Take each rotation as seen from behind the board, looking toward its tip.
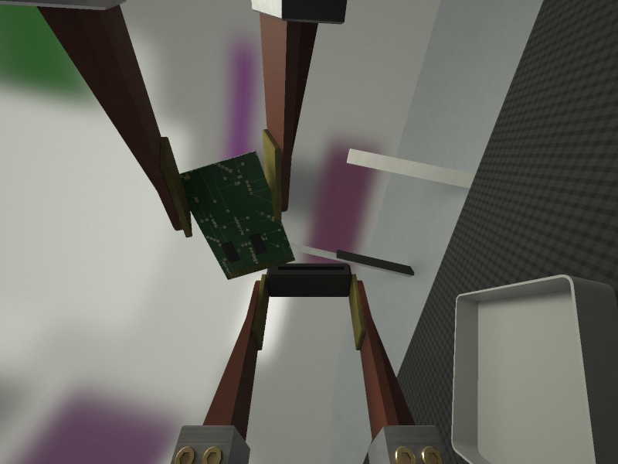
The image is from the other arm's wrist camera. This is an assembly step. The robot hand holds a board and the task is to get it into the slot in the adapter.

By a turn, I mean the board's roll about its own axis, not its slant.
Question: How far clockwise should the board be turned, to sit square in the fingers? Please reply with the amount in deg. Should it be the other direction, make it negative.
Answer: -15
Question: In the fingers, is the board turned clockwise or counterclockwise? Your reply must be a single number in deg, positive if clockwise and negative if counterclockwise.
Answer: 15
